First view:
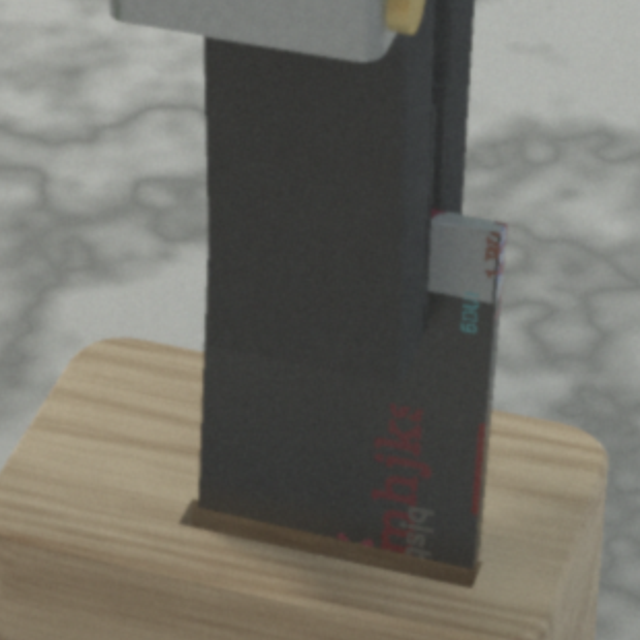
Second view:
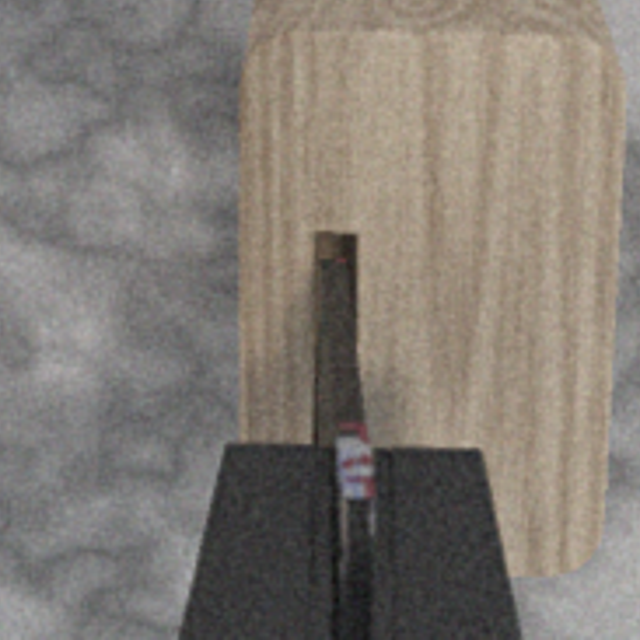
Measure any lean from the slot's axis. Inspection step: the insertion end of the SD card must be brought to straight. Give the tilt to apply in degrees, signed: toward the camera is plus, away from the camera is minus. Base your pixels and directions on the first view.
-4°
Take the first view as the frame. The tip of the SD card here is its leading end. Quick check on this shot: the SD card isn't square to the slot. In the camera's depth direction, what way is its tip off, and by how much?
Toward the camera, 4°
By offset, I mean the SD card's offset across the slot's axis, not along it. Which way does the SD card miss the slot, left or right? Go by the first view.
right
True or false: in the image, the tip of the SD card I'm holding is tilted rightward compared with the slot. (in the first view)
False
